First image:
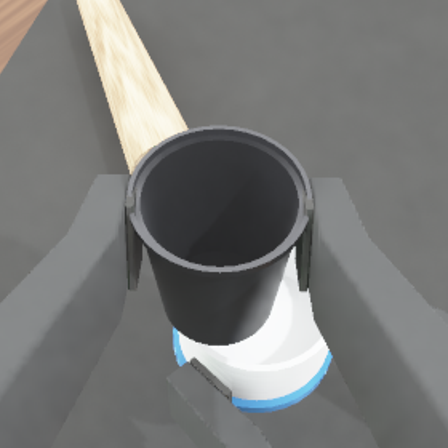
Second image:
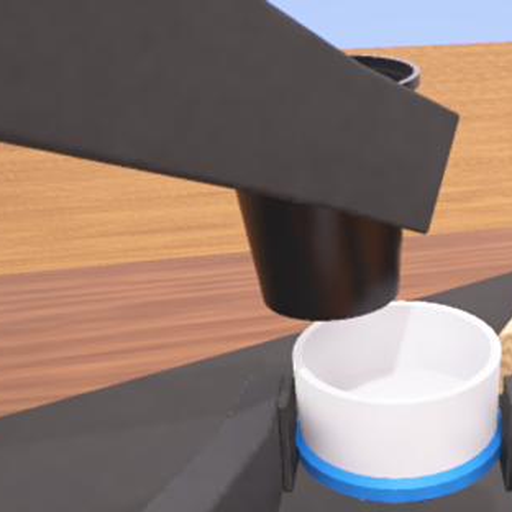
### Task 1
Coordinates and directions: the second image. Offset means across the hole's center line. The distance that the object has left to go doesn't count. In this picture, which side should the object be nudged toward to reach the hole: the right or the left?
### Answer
It should be nudged toward the right.

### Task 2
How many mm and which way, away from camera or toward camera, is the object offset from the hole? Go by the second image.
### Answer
3.2 mm away from the camera.
